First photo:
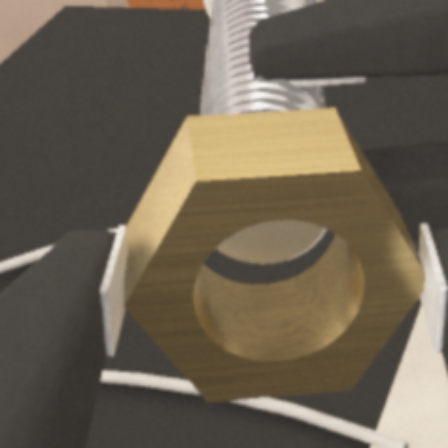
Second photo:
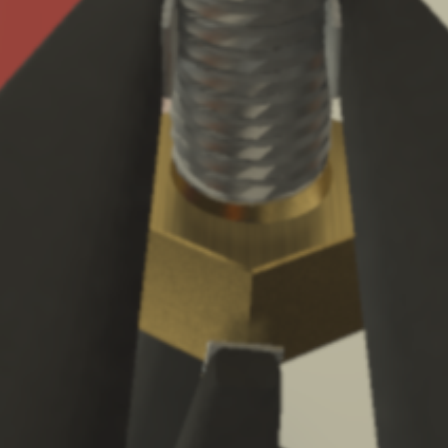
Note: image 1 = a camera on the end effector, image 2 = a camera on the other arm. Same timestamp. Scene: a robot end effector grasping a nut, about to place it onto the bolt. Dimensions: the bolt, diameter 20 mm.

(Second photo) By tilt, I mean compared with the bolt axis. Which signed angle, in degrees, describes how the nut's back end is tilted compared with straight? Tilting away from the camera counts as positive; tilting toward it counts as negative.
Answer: -7°
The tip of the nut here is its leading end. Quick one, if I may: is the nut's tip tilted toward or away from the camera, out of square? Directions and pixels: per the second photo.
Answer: Away
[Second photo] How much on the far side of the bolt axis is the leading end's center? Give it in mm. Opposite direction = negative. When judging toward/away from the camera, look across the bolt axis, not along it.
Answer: -0.2
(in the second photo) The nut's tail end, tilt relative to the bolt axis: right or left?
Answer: left
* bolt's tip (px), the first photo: [262, 209]
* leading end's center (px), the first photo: [263, 221]
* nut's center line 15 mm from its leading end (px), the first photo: [277, 284]
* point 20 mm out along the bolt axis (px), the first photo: [261, 301]
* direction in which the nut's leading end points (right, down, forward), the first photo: [-0.14, -0.54, 0.83]
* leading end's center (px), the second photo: [251, 169]
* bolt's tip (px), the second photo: [251, 151]
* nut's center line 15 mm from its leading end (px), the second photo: [245, 259]
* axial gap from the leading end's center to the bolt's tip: 2.9 mm
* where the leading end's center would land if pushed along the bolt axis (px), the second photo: [251, 152]
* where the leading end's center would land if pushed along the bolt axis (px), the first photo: [263, 209]
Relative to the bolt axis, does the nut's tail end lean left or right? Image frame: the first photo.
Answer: right
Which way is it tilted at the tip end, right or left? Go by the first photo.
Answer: left
